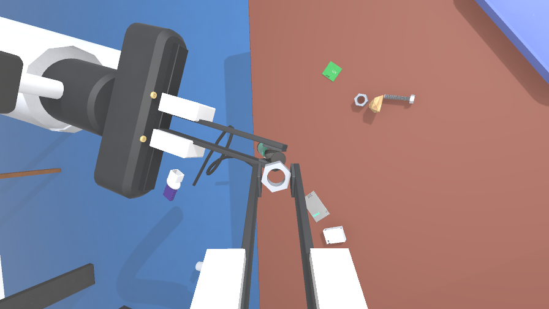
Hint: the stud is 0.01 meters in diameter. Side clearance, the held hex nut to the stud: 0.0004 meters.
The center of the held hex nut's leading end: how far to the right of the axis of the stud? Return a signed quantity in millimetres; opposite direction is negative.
-2
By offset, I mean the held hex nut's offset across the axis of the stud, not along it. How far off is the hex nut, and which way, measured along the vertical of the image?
9 mm toward the bottom
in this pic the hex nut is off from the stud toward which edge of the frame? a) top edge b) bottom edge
b
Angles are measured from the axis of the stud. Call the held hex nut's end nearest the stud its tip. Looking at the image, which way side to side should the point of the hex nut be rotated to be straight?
Left
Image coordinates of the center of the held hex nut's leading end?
x=276, y=174
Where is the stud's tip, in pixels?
x=278, y=159
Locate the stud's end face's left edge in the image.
x=271, y=159
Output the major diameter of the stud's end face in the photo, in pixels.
15 px
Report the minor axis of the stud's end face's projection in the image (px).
15 px
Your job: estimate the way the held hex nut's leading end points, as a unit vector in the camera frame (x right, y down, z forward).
[0.00, -0.12, 0.99]
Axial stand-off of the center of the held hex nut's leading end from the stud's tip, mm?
Can't tell exactly from nearly end-on: about 0 to 11 mm. A look from the side would settle it.
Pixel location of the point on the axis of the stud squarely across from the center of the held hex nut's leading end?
x=279, y=160
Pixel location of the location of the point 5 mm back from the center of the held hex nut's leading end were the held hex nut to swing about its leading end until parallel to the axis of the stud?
x=277, y=176
